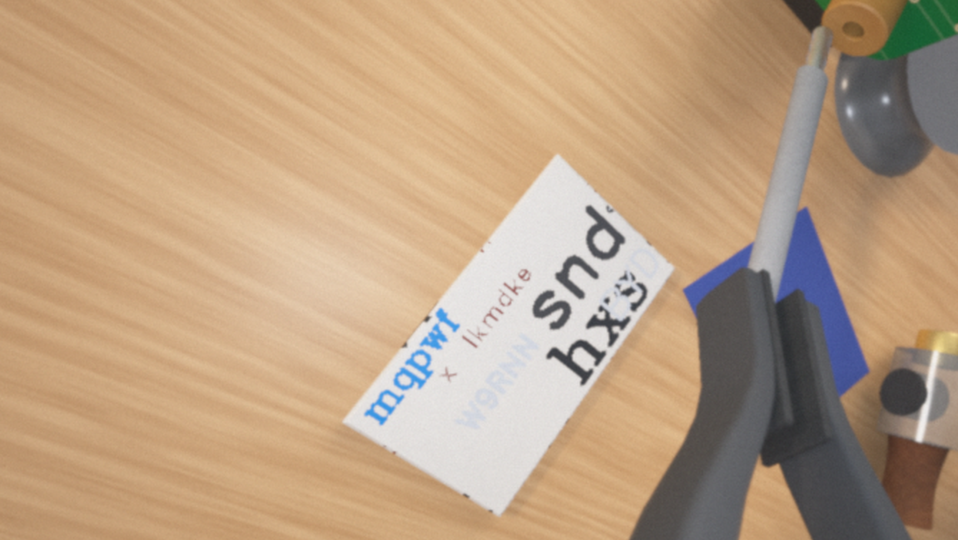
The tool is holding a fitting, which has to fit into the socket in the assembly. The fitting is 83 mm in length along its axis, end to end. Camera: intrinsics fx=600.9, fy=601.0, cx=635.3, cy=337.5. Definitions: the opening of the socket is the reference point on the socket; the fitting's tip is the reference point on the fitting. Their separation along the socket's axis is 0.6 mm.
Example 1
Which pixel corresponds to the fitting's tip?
(823, 33)
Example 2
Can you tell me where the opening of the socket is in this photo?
(853, 31)
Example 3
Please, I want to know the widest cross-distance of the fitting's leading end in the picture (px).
21
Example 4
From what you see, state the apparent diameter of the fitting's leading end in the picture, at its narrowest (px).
15
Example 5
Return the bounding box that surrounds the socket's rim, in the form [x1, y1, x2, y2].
[842, 22, 863, 40]
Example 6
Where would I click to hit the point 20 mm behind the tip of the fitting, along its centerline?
(801, 122)
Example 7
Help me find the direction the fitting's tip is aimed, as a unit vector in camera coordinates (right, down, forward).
[0.27, -0.94, 0.23]
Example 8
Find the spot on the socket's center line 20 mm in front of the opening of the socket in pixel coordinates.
(806, 116)
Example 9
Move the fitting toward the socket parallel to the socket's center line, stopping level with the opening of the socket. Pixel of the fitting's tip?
(824, 31)
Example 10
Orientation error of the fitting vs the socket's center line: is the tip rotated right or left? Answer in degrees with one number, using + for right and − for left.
-13
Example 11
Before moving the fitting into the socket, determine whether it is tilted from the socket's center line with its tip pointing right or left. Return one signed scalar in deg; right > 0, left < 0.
-13
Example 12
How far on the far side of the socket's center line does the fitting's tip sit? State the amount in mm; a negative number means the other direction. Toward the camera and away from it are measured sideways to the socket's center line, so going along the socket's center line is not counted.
3
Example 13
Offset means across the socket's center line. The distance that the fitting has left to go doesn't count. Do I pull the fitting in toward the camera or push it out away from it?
Pull it in toward the camera, 3 mm.
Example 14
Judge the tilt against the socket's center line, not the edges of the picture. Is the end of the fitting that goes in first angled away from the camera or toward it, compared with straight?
away
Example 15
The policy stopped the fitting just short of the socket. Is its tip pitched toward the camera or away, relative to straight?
Its tip is pitched away from the camera.
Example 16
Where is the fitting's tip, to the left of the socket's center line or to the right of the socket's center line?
left
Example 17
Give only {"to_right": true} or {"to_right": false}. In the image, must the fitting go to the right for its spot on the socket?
{"to_right": true}
